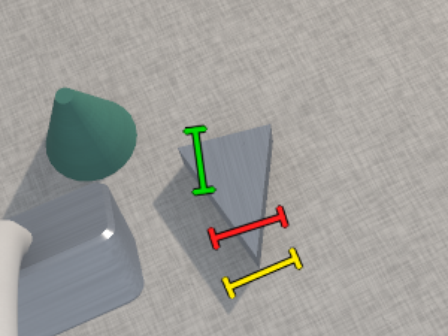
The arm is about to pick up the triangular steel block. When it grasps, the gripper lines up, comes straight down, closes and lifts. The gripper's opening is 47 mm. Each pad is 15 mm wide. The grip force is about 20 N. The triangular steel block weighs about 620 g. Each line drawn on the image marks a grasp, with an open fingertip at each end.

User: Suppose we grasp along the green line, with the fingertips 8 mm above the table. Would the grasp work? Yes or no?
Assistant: No
